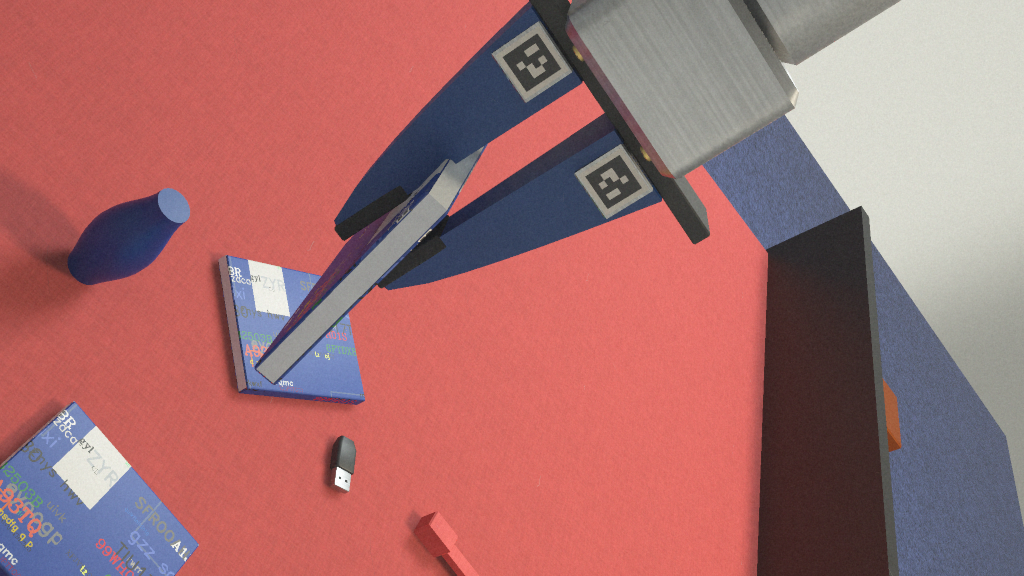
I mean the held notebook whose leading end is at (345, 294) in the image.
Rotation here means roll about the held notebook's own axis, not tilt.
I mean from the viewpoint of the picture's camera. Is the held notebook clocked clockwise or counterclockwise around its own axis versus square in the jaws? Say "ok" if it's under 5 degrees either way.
counterclockwise
